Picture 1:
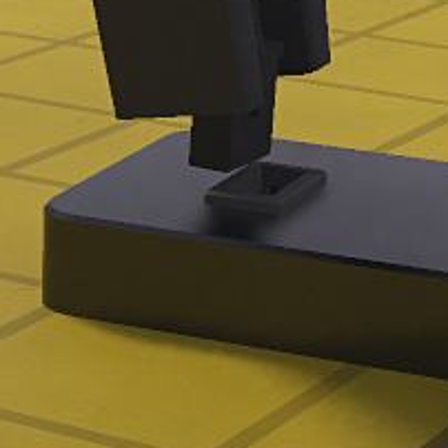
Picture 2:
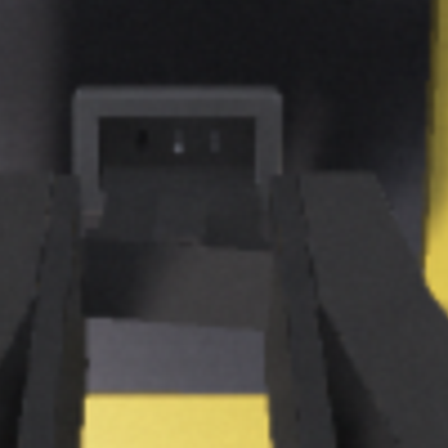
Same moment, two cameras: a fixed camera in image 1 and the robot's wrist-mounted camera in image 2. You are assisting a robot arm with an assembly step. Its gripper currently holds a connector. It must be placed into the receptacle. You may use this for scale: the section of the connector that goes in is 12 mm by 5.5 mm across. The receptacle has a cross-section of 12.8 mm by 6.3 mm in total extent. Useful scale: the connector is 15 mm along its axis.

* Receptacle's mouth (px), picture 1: (266, 179)
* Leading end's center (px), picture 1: (229, 160)
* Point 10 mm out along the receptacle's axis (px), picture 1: (270, 101)
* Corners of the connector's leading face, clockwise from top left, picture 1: (188, 166), (231, 147), (270, 155), (228, 174)
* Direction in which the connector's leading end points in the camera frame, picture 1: [-0.07, 0.98, 0.19]
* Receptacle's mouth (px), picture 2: (177, 154)
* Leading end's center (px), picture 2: (183, 219)
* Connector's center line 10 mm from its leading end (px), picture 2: (178, 263)
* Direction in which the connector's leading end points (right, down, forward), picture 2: [0.05, -0.32, 0.95]
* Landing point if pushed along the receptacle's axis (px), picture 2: (183, 211)
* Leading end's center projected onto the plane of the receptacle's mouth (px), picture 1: (229, 175)
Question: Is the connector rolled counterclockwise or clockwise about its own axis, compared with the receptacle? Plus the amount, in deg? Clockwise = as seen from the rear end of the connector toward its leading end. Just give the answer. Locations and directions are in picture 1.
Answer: 4° clockwise
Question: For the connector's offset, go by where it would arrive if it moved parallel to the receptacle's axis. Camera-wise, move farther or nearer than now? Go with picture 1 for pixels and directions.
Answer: Nearer
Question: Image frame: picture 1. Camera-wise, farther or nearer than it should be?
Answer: Farther
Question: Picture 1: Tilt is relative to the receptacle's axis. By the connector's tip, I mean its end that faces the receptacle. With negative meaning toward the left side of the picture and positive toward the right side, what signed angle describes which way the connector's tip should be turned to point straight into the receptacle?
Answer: +2°
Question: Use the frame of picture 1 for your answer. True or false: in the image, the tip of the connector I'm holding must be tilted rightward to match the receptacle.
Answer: True
